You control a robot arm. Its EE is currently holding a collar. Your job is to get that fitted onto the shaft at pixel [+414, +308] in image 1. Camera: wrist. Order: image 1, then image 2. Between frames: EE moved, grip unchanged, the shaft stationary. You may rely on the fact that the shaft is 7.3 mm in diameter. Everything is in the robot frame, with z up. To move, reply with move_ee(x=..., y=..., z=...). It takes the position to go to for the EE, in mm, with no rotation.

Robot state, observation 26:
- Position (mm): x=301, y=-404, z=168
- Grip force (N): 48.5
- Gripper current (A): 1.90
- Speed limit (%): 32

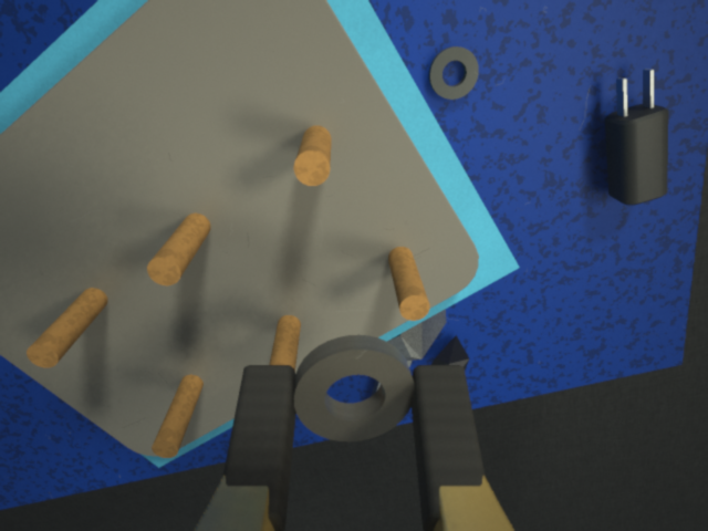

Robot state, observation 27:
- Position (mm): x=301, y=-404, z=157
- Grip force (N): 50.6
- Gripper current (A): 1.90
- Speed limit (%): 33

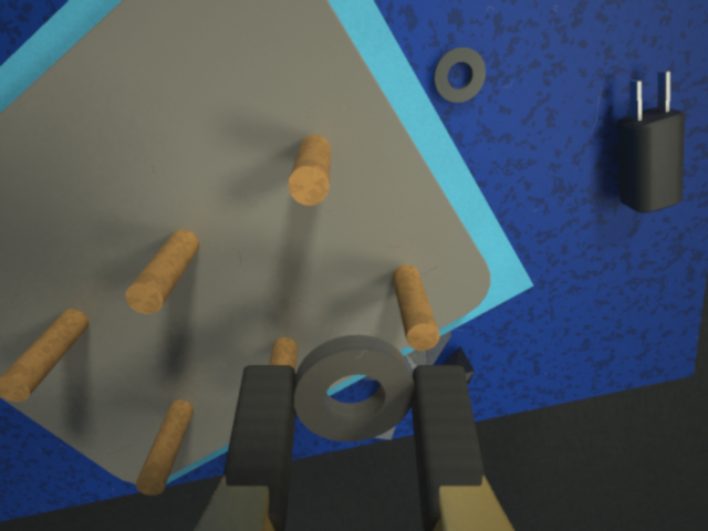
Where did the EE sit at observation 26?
x=301, y=-404, z=168

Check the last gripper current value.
1.90 A
